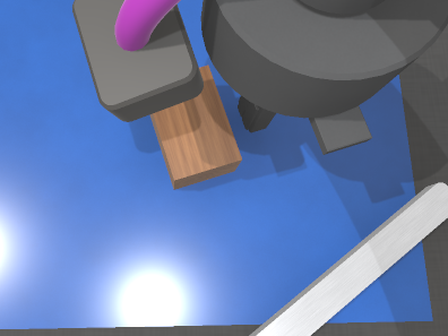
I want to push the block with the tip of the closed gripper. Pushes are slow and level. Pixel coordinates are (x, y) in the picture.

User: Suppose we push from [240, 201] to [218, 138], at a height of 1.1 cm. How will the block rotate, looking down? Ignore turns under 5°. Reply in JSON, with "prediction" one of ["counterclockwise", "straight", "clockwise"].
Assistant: {"prediction": "counterclockwise"}

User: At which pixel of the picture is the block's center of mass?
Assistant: [190, 129]

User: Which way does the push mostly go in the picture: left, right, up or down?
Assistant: up
